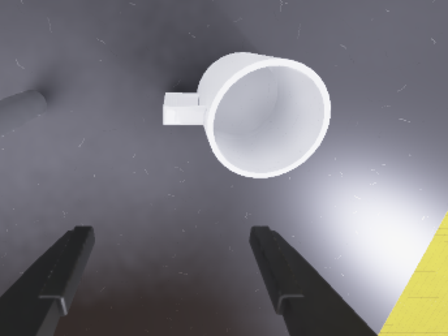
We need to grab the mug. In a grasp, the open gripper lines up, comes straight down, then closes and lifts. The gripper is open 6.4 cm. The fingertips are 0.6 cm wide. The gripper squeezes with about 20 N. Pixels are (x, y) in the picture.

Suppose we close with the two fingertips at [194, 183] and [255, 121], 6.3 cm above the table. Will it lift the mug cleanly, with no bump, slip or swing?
Yes
